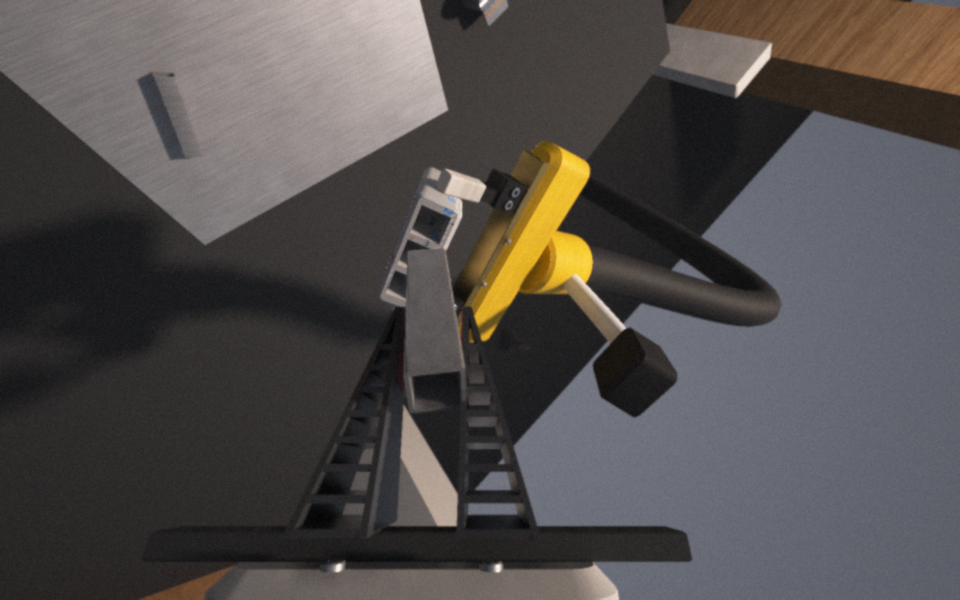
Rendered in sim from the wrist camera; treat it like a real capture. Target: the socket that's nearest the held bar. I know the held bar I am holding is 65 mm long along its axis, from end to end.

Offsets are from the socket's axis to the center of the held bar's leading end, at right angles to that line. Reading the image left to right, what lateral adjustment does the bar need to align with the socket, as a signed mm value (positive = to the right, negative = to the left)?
-1.8 mm
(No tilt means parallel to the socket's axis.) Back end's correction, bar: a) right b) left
b
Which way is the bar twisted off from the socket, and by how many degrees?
Counterclockwise, 26°
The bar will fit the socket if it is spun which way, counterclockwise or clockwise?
clockwise
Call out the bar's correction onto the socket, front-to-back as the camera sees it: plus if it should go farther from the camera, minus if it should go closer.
-3.0 mm
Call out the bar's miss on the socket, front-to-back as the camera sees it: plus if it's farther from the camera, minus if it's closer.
+3.0 mm
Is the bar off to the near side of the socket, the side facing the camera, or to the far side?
far
